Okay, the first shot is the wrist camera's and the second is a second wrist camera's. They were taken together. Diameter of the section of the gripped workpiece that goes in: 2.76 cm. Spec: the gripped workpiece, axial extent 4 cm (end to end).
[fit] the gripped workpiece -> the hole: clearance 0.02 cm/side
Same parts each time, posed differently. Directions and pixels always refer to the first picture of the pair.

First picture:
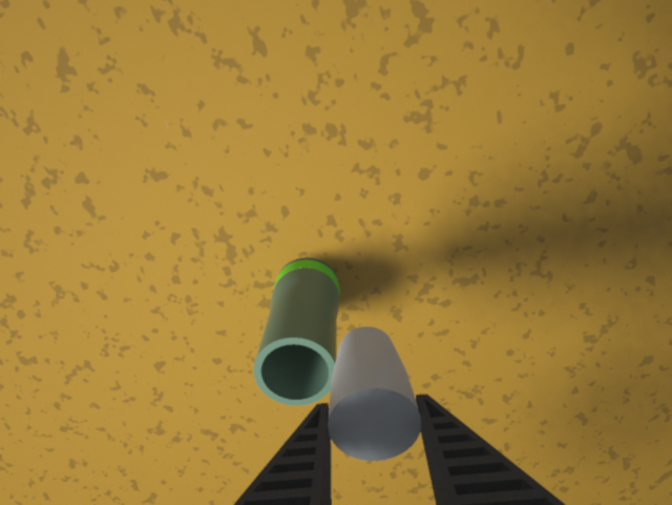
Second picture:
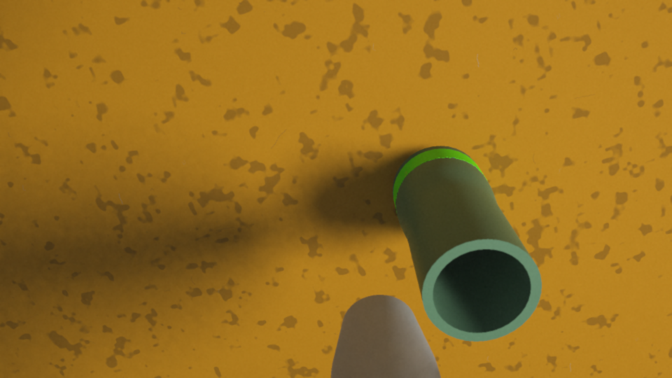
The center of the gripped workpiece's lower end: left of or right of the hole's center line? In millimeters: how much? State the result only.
Right, 28.7 mm
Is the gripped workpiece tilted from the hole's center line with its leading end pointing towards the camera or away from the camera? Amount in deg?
0°
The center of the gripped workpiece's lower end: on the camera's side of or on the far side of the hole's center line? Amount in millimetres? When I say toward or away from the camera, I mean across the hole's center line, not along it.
Camera's side, 12.4 mm
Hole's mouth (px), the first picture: [294, 372]
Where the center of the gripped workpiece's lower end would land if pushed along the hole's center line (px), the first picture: [366, 349]
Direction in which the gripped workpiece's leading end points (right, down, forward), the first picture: [0.00, -0.37, 0.93]

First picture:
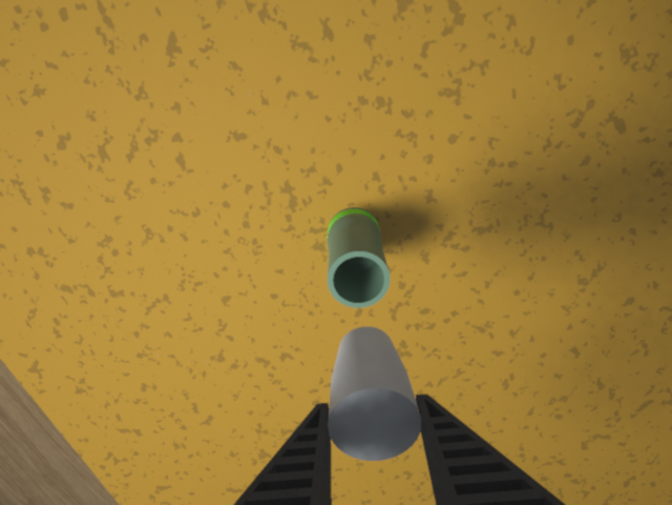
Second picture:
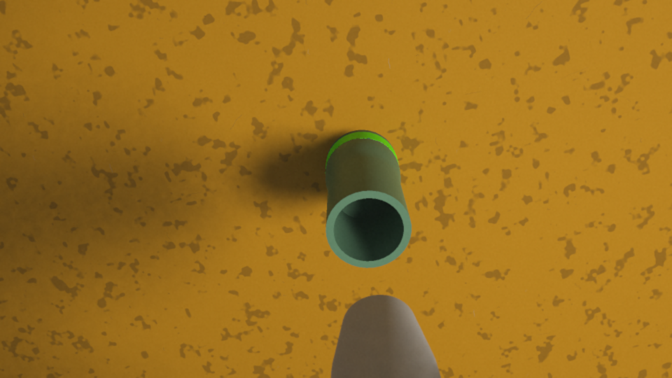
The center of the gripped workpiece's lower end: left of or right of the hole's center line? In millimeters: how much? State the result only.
0.0 mm
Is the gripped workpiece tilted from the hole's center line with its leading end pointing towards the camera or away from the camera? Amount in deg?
0°
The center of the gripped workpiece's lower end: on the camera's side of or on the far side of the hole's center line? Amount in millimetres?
0.0 mm
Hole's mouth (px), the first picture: [358, 280]
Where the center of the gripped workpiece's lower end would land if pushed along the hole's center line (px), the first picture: [358, 280]
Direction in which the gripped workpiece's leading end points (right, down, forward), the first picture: [0.00, -0.37, 0.93]

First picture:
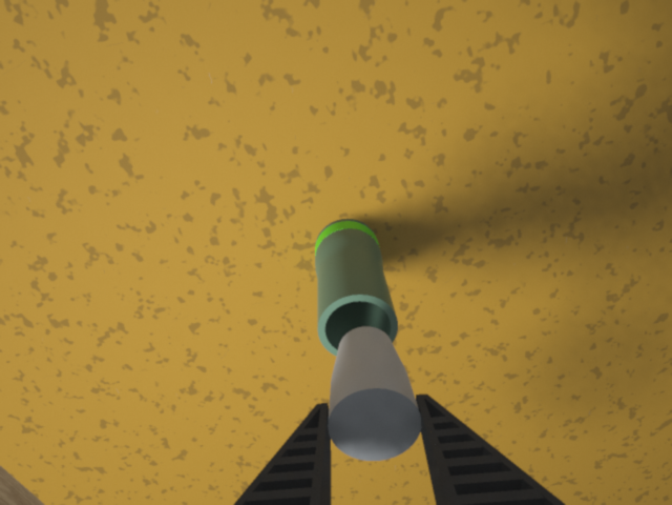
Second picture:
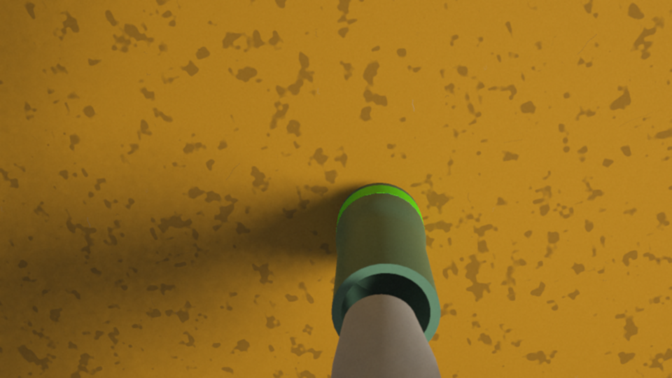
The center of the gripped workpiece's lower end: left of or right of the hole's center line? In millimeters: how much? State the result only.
Right, 1.8 mm
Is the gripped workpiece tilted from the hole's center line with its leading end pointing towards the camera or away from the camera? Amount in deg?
Away, 5°
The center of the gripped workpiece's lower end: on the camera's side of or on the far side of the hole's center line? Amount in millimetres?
Far side, 2.4 mm
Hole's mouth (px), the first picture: [358, 329]
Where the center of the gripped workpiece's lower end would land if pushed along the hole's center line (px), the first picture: [363, 332]
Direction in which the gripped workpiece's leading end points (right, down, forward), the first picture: [0.00, -0.37, 0.93]
